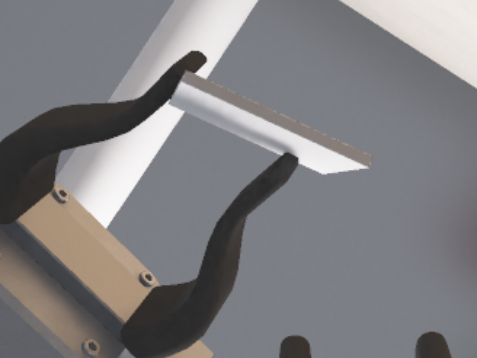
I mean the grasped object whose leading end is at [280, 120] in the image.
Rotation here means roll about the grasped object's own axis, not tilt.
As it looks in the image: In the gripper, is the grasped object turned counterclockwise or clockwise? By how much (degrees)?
Counterclockwise, 23°

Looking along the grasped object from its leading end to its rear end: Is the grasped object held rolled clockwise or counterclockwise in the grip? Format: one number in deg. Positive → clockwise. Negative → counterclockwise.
-23

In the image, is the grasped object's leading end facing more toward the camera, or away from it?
Toward

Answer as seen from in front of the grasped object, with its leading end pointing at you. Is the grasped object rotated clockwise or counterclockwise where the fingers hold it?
Counterclockwise
